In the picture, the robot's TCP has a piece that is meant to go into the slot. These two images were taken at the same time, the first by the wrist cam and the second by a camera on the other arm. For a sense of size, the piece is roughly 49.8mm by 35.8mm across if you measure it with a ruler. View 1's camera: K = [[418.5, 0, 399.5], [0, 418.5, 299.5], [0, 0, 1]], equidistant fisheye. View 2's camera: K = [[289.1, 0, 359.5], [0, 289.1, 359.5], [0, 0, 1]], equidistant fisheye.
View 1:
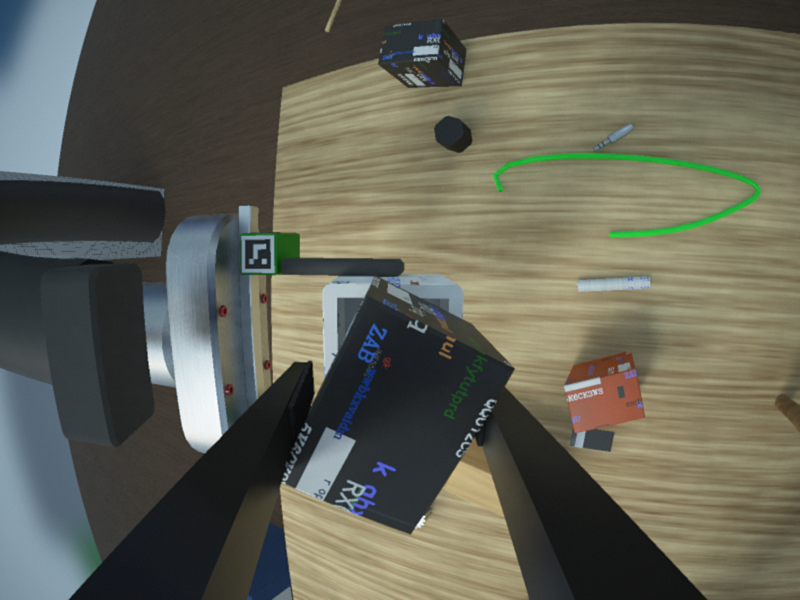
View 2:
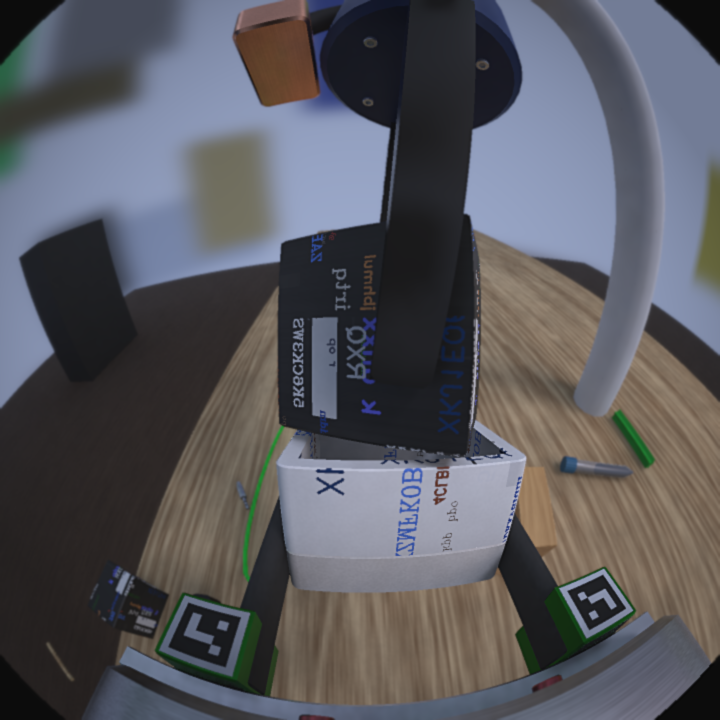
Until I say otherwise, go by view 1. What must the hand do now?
Twist the piece 26° counterclockwise, as seen from its back end. Shift the piece 3.8 mm to the far side. Then slide it straight in.
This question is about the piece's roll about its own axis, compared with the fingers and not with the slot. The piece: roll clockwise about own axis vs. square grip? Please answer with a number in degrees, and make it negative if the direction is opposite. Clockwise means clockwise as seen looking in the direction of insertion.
+26
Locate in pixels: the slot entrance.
[392, 372]
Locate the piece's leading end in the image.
[390, 364]
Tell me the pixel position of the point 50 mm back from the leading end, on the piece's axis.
[390, 429]
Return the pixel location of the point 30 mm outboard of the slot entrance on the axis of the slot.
[393, 405]
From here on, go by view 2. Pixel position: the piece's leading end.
[386, 424]
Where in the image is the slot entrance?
[398, 434]
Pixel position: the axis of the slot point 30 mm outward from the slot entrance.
[401, 332]
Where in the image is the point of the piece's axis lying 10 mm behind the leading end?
[387, 390]
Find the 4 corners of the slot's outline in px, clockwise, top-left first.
[319, 416], [459, 416], [506, 453], [298, 458]
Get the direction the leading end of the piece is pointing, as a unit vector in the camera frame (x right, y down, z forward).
[-0.01, 1.00, 0.07]
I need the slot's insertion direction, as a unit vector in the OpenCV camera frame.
[-0.01, 1.00, 0.07]
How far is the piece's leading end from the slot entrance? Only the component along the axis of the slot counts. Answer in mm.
3.5 mm
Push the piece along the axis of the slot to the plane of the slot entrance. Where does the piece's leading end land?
[385, 435]
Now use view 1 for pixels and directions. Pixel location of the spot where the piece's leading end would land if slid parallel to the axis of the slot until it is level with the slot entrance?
[390, 361]
